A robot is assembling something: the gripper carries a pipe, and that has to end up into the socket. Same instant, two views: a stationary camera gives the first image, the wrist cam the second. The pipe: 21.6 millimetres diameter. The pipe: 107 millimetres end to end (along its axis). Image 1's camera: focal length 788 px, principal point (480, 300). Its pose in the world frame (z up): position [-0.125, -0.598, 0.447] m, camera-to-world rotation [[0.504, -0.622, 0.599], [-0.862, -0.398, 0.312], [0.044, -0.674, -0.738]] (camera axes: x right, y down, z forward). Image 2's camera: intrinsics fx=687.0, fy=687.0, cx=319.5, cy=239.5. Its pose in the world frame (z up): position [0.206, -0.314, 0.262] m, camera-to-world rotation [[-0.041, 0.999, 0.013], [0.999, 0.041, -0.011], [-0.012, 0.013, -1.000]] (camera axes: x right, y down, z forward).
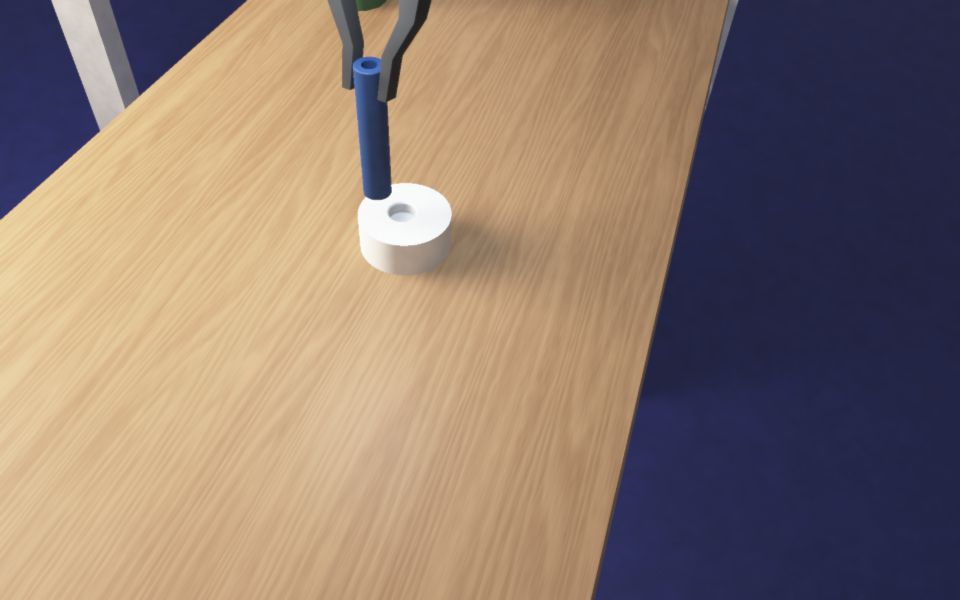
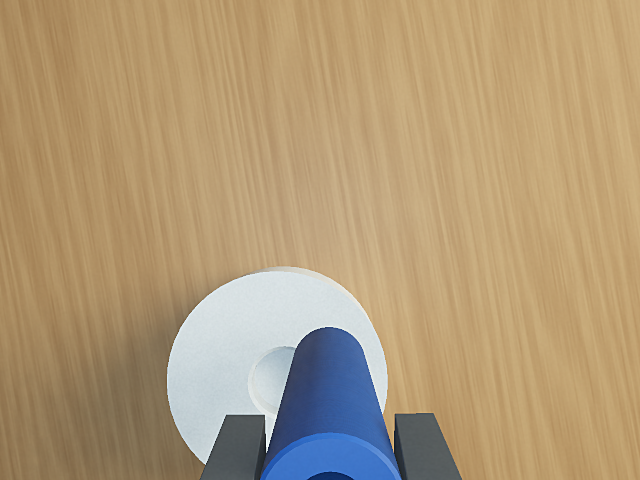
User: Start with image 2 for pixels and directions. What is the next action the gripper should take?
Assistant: Shift the pipe 14.5 mm left and 10.9 mm down in the image. Then guide it straight in.
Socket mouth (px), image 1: (402, 211)
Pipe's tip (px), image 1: (377, 191)
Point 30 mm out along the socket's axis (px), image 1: (401, 181)
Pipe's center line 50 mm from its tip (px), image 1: (374, 136)
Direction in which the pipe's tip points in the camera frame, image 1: [-0.04, 0.67, 0.74]
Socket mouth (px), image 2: (285, 383)
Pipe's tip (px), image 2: (329, 363)
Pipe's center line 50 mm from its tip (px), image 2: (329, 406)
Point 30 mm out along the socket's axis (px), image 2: (278, 406)
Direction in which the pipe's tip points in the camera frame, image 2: [0.01, -0.01, 1.00]
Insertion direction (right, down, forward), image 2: [0.01, -0.01, 1.00]
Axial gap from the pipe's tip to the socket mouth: 22.0 mm
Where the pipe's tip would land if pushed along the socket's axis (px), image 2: (329, 350)
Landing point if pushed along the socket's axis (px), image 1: (379, 213)
